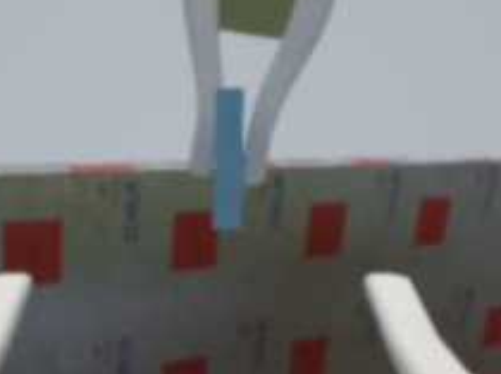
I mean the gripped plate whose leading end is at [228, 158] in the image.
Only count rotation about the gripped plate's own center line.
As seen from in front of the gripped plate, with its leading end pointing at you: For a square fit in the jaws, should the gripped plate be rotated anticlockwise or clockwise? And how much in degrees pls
Clockwise, 9.0°
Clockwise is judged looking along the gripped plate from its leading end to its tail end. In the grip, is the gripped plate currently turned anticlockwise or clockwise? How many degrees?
Anticlockwise, 9.0°
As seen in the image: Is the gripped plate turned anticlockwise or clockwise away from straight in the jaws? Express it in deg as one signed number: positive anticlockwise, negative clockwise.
9.0
